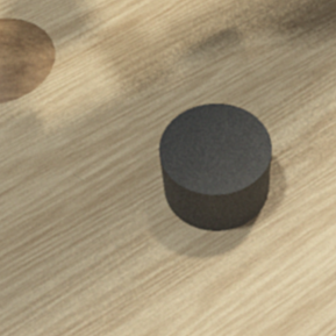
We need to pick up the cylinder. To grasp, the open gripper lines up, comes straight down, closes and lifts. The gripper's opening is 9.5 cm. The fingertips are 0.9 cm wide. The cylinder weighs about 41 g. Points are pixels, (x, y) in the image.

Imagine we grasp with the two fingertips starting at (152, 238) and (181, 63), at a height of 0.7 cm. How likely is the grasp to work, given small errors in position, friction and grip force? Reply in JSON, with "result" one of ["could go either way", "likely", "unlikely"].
{"result": "unlikely"}
